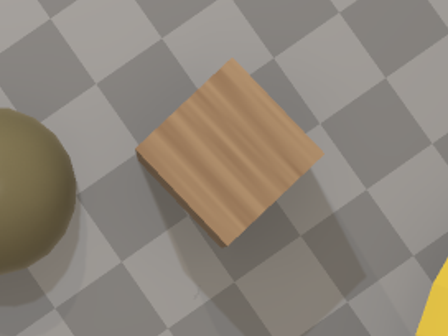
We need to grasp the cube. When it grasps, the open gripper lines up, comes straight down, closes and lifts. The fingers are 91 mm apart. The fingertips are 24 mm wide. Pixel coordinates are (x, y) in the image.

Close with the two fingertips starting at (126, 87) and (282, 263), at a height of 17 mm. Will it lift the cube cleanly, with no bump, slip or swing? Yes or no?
Yes
